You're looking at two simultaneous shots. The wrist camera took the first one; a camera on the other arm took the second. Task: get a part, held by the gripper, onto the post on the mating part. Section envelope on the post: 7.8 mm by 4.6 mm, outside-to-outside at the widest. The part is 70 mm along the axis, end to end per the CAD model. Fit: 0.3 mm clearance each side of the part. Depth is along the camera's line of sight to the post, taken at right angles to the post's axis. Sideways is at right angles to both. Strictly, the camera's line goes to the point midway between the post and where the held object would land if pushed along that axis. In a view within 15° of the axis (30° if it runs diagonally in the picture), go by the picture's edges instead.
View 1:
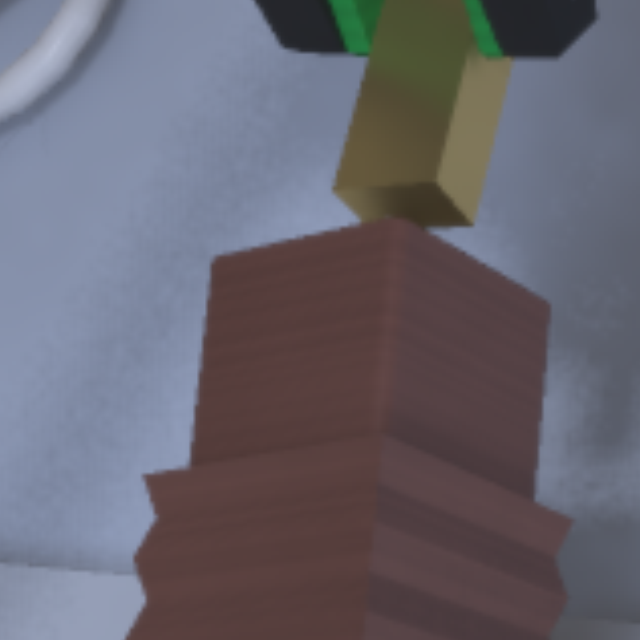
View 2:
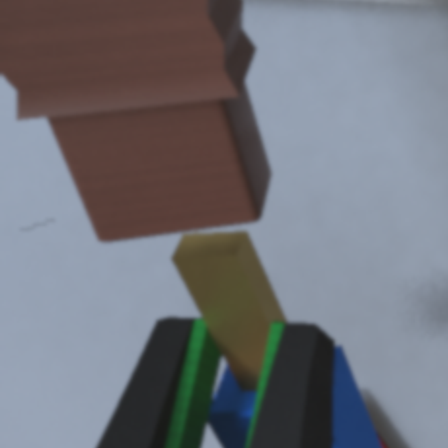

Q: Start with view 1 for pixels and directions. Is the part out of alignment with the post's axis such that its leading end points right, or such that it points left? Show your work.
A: Leading end at (385,280)
20 mm back along its center line: (358,564)
If it were straight, that would be at (319,540)
The difference has a component of 43.9 px right
At about 17.29 px/mm, that's 43.9 / 17.29 = 2.5 mm
Its rear end leans asin(2.5 / 20) = 7° that way, so its leading end points left
So: left

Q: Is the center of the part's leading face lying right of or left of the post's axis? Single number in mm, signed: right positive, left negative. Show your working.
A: Leading end at (385,280), post at (403,208)
Gap along the axis ≈ 5.9 mm
Pushed straight on, it lands at (404,208)
Its miss has a component of 0.7 px right
Scale that way ≈ 16.52 px/mm
Offset = 0.7 / 16.52 = 0.0 mm
So: 0.0

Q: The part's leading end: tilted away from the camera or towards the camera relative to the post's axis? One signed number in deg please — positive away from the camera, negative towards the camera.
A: -8

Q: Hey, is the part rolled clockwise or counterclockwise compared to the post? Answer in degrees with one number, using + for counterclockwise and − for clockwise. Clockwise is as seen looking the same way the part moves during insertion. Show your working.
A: Across its leading end, its midline runs from (300,233) to (463,322)
Matched to the post, that would run from (318,231) to (446,324)
So it's rolled about 12° counterclockwise
So: 12

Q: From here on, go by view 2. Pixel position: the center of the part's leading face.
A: (191,206)

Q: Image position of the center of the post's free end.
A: (209,244)

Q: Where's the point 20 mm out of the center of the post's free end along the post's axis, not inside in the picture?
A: (141,104)

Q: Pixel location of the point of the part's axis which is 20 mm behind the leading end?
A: (132,39)

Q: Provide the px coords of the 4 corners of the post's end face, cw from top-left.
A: (182,233), (247,230), (236,255), (170,258)

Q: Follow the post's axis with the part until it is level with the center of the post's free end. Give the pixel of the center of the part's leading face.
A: (209,244)
